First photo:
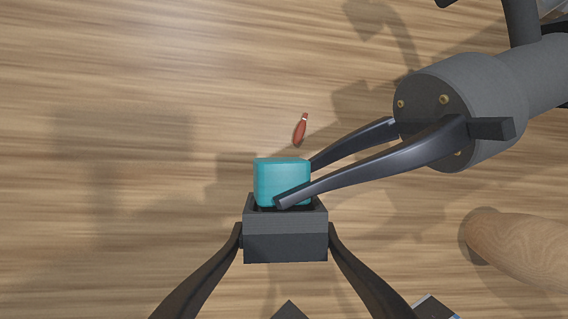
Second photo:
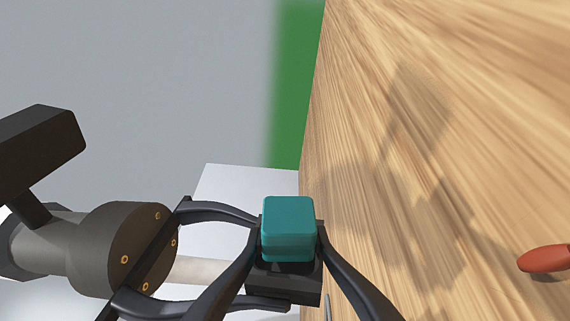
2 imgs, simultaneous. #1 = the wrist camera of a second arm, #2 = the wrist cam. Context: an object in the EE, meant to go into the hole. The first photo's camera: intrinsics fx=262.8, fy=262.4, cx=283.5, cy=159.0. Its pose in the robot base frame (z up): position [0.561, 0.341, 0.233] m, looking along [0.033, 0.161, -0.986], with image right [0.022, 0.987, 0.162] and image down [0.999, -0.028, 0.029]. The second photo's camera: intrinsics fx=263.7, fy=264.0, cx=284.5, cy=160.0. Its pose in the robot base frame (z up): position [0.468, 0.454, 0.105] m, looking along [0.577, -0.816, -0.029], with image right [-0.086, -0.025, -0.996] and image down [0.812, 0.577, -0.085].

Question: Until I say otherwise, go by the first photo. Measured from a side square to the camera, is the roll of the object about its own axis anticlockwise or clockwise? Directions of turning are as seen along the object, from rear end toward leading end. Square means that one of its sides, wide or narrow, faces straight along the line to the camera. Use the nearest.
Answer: anticlockwise
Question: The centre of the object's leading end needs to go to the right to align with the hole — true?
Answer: yes
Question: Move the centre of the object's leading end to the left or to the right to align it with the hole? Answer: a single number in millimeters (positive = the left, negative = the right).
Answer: -1.6
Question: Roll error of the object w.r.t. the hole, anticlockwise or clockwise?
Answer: anticlockwise
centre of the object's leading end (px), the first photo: (280, 199)
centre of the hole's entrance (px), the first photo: (283, 200)
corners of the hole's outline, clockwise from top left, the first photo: (255, 193), (308, 192), (318, 209), (251, 211)
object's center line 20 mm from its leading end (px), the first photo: (280, 162)
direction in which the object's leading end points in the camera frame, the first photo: [0.01, 1.00, 0.09]
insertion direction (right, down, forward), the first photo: [0.01, 0.99, 0.13]
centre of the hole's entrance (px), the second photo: (286, 243)
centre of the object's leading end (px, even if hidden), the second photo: (287, 240)
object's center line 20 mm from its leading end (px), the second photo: (288, 215)
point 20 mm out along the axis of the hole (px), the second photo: (286, 218)
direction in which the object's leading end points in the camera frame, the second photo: [-0.02, 0.81, 0.58]
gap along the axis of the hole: 0.7 mm
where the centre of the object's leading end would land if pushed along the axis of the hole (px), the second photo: (287, 241)
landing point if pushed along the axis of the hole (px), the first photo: (280, 200)
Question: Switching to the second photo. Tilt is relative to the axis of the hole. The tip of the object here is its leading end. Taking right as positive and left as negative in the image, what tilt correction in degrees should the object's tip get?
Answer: 2°
